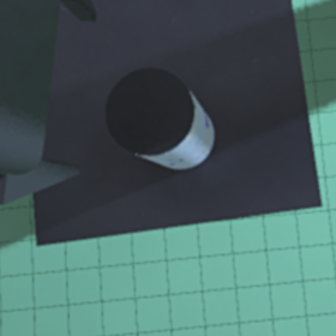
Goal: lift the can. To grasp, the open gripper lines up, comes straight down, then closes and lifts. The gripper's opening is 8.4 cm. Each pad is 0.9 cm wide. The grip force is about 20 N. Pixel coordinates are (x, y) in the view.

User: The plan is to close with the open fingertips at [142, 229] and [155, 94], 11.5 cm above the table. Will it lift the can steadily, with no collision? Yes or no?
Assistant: No
